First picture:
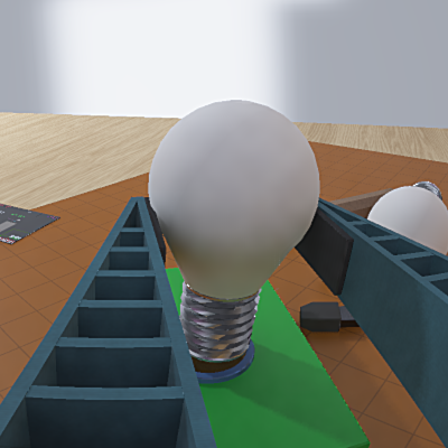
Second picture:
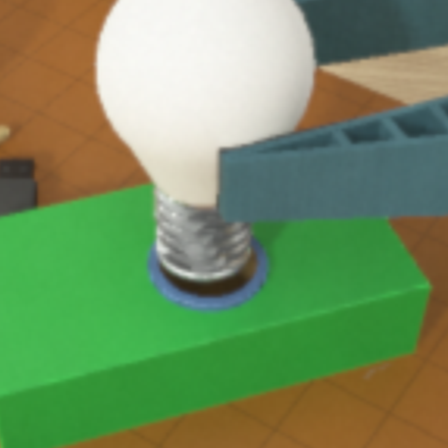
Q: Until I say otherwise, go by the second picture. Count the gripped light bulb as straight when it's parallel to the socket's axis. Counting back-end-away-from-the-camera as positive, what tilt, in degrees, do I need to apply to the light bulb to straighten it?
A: -5 degrees
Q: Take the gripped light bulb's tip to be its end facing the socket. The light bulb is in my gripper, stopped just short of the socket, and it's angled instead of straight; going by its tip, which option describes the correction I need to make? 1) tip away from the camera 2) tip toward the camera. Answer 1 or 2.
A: 1
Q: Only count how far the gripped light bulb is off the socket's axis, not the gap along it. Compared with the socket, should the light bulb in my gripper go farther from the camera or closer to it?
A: It should go closer to the camera.
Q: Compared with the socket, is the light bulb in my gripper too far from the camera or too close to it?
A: It's too far from the camera.
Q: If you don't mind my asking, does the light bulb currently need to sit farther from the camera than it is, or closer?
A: closer
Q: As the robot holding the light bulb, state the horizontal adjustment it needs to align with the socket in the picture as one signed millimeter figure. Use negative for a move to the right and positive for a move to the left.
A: -1.3 mm
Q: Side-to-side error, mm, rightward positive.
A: -1.3 mm
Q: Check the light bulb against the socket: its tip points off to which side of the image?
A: Right
